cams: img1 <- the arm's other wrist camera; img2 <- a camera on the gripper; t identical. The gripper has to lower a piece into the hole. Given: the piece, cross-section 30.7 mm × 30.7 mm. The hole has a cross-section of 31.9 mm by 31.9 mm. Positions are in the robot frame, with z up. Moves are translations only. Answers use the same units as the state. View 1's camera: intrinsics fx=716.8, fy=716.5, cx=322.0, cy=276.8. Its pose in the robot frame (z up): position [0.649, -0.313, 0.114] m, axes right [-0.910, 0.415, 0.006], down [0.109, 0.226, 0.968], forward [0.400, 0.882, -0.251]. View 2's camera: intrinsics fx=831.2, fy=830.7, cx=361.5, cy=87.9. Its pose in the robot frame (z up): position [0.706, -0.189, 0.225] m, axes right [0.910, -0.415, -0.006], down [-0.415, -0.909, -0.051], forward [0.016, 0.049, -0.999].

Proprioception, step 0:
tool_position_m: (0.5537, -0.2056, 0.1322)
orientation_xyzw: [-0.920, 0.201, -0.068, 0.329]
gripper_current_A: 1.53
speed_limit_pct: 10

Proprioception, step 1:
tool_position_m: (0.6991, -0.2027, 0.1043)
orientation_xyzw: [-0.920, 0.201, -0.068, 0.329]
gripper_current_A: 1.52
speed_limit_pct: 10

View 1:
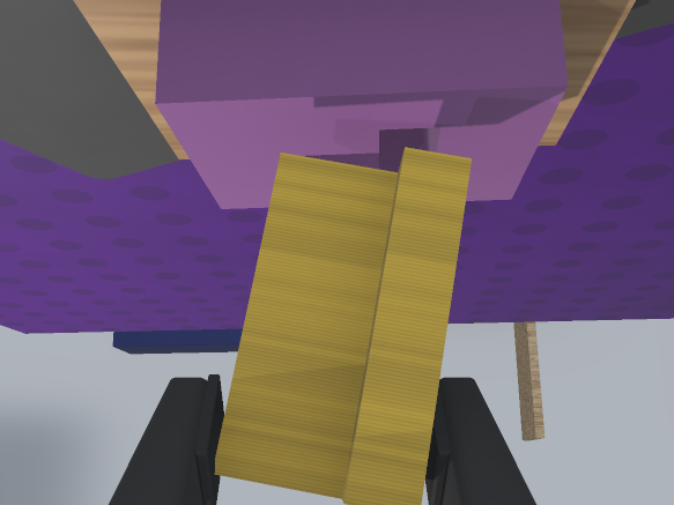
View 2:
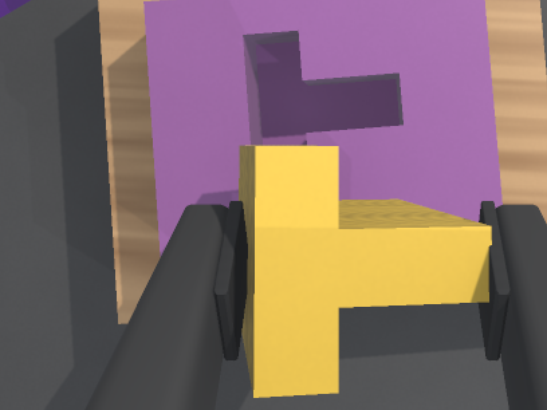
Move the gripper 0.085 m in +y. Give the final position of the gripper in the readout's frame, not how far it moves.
(0.6991, -0.1177, 0.1043)
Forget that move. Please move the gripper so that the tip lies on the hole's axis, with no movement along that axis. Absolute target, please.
(0.7090, -0.1814, 0.1043)
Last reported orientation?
[-0.920, 0.201, -0.068, 0.329]
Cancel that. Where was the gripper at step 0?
(0.5537, -0.2056, 0.1322)
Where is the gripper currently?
(0.6991, -0.2027, 0.1043)
